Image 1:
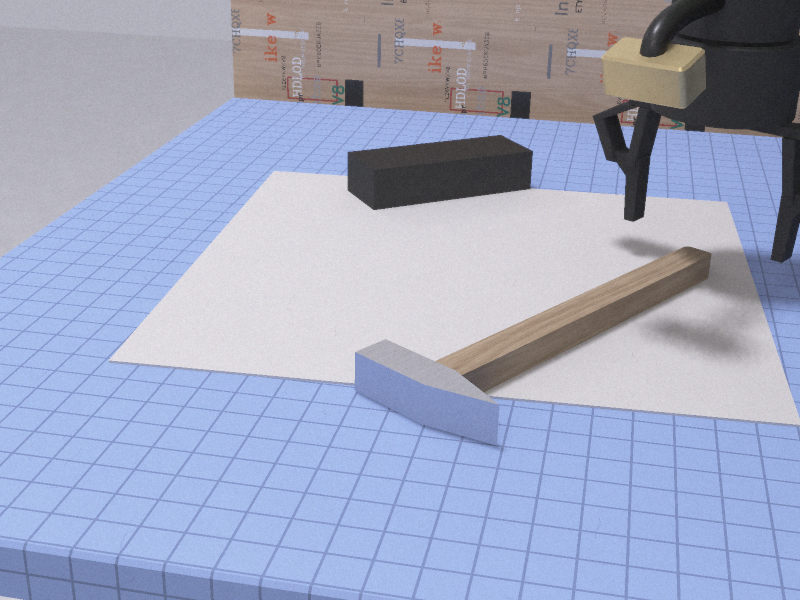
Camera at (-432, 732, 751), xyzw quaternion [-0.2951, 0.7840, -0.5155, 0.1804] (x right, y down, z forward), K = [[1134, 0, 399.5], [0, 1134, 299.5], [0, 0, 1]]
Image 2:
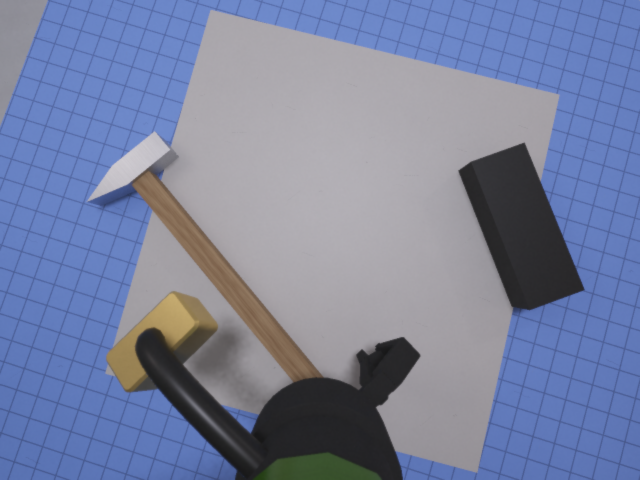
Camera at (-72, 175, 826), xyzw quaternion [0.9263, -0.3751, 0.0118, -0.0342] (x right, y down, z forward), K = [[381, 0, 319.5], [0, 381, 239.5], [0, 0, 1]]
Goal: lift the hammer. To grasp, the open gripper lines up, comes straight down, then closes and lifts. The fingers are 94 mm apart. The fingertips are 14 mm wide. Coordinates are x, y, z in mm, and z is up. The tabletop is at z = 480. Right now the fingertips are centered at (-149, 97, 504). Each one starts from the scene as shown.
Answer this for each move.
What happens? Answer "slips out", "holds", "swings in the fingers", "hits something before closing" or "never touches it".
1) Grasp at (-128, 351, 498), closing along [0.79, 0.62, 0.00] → holds
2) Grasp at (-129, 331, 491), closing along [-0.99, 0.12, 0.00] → holds
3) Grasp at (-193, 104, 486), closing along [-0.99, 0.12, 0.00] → hits something before closing
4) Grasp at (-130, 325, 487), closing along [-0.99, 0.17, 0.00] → holds
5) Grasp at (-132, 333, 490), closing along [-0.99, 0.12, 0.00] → holds
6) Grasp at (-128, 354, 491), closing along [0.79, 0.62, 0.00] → holds
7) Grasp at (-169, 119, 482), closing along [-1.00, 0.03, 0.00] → swings in the fingers
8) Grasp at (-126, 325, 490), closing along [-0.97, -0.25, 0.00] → holds
